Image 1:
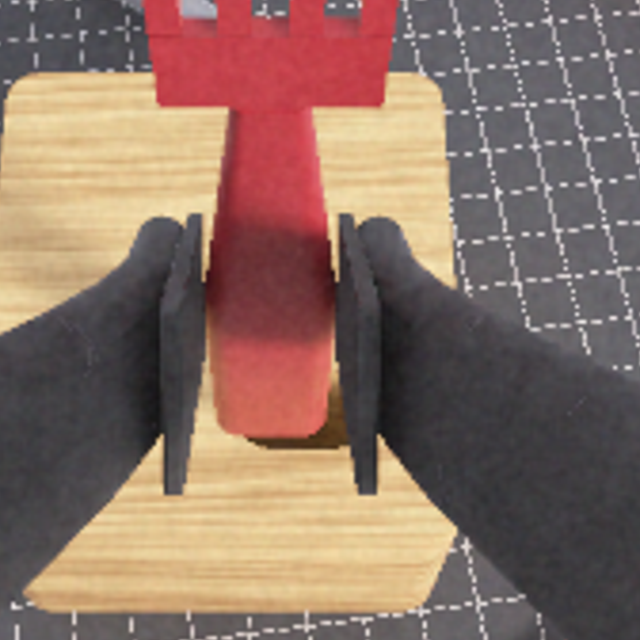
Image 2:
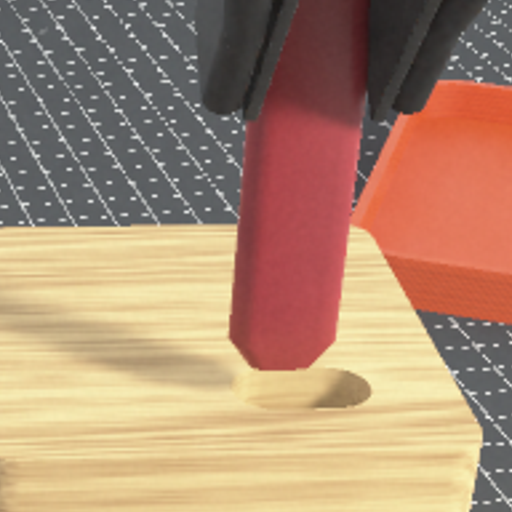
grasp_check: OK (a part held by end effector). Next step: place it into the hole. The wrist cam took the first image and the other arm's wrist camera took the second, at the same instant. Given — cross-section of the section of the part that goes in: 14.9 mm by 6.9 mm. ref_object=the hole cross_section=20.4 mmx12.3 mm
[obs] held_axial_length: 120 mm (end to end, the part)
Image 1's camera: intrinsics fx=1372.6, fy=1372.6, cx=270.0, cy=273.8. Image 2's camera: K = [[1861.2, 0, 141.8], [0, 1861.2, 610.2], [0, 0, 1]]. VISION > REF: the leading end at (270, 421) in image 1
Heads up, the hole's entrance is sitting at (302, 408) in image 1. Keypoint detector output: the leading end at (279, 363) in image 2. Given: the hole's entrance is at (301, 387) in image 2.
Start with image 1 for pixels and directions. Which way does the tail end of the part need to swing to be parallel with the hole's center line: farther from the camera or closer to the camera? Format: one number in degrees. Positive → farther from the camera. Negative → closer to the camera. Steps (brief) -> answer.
Leading end at (270, 421)
50 mm back along its center line: (270, 265)
If it were straight, that would be at (270, 256)
The difference has a component of 9.3 px closer to the camera
At about 8.58 px/mm, that's 9.3 / 8.58 = 1.1 mm
Its tail end leans asin(1.1 / 50) = 1° that way, so its leading end points farther from the camera
So: 1
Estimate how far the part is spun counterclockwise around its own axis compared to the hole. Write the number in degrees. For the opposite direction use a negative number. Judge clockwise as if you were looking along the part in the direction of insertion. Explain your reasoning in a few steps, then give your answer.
Across its leading end, its midline runs from (237, 421) to (303, 421)
Matched to the hole, that would run from (237, 421) to (303, 421)
So it's rolled about 0°
So: 0
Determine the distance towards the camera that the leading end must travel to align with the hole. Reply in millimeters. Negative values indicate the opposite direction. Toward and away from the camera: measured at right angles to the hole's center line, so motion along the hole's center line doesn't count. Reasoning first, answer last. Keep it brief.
Image 1: leading end at (270, 421), hole at (302, 408)
Image 2: leading end at (279, 363), hole at (301, 387)
Let g be the gap along the axis, d the offset away from image 1's camera, and s the offset to the right in image 1
s ≈ -4.4 mm
In image 1 it looks -2.1 mm out along the axis: 0.35 g + 0.94 d + 0.03 s = -2.1
In image 2 it looks 3.1 mm out along the axis: 0.89 g + 0.45 d + 0.1 s = 3.1
Solving: g = 6.2 mm, d = -4.4 mm
So: -4.4
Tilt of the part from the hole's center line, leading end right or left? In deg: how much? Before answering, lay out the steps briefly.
Leading end at (270, 421)
50 mm back along its center line: (270, 265)
If it were straight, that would be at (270, 256)
The difference has a component of 0.4 px right
At about 9.6 px/mm, that's 0.4 / 9.6 = 0.0 mm
Its tail end leans asin(0.0 / 50) = 0° that way
So: 0 degrees
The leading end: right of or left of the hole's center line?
left
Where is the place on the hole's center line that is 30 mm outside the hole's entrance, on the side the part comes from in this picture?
(307, 321)
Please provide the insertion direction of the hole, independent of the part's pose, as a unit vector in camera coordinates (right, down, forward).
[0.00, 0.44, 0.90]
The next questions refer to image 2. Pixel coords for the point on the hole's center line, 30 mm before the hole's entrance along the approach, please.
(322, 188)
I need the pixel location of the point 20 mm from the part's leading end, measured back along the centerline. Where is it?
(293, 228)
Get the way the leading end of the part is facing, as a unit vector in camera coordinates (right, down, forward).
[-0.05, 0.81, 0.59]
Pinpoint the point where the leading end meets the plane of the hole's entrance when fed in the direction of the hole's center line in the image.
(275, 403)
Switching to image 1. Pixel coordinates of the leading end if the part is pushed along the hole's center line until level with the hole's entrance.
(270, 437)
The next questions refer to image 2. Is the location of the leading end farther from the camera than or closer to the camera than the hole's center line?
closer
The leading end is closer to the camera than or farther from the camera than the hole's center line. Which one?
closer
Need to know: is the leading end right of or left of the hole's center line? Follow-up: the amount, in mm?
3.4 mm left
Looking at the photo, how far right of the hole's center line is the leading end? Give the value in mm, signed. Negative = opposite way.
-3.4
